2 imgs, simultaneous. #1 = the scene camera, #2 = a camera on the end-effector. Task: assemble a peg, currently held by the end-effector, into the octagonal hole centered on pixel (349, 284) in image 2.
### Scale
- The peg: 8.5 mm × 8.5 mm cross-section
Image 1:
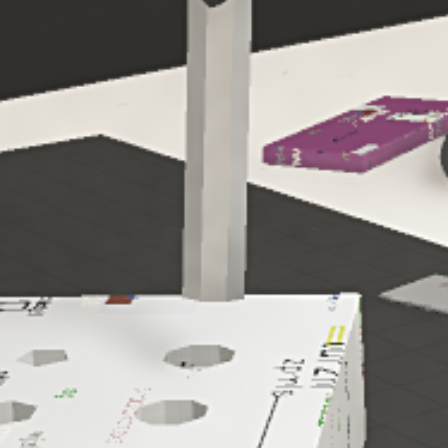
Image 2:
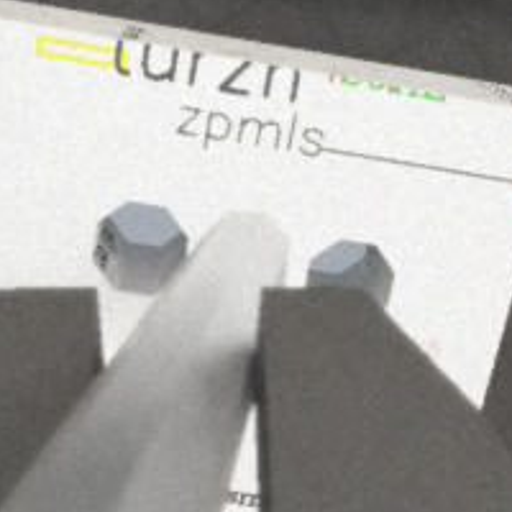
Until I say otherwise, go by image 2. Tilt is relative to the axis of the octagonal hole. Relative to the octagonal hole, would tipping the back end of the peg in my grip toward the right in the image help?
Yes
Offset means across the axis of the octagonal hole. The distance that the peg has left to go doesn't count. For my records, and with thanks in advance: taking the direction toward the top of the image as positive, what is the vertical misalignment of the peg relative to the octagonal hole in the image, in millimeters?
+6 mm
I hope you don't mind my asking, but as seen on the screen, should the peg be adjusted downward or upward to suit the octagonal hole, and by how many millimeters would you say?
Downward, 6 mm
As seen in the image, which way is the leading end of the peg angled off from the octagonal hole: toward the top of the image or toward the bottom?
bottom
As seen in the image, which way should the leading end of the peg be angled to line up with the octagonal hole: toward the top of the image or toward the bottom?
top
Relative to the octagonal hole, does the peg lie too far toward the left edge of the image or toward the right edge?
It lies too far toward the left edge.
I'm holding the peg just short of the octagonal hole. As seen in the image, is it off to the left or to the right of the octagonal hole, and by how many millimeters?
To the left, 12 mm
